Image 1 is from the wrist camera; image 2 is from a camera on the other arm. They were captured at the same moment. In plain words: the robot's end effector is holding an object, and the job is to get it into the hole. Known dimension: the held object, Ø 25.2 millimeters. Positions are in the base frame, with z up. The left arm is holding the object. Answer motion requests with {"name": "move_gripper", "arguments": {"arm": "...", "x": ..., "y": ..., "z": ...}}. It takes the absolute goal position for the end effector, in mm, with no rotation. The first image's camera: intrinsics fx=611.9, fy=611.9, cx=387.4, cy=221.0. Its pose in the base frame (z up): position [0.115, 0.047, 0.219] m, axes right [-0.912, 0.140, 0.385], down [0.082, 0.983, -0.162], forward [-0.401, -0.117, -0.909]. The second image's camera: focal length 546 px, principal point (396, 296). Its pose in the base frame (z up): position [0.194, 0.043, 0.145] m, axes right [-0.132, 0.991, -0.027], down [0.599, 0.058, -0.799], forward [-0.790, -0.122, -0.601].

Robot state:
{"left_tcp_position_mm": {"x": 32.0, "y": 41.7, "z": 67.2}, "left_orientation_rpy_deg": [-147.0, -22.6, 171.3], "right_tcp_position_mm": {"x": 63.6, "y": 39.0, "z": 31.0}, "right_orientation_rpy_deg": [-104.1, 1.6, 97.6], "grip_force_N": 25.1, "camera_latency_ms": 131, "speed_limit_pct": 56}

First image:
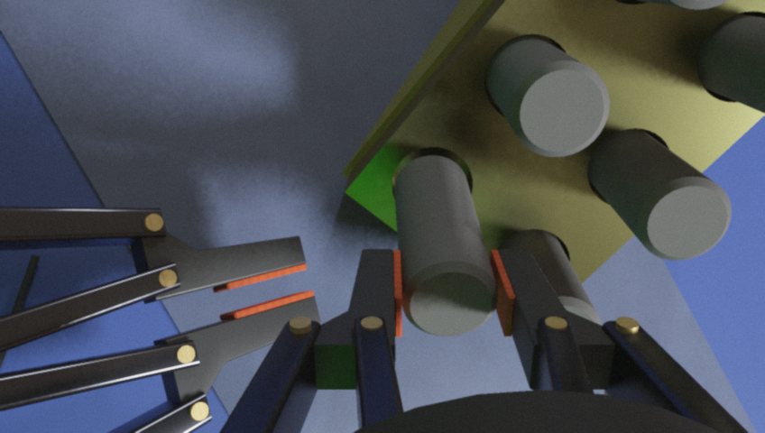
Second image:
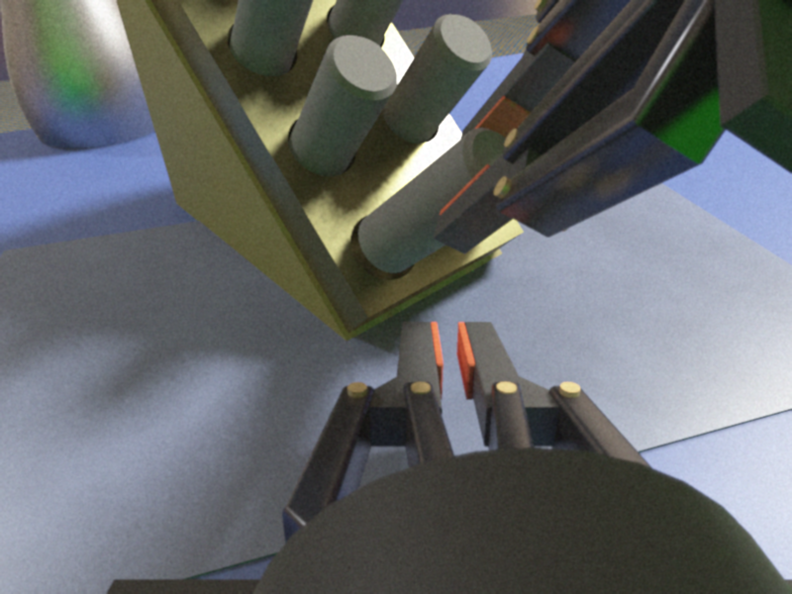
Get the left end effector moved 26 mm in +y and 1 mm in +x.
{"name": "move_gripper", "arguments": {"arm": "left", "x": 33.0, "y": 67.7, "z": 67.2}}

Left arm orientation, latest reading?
[-147.0, -22.6, 171.3]
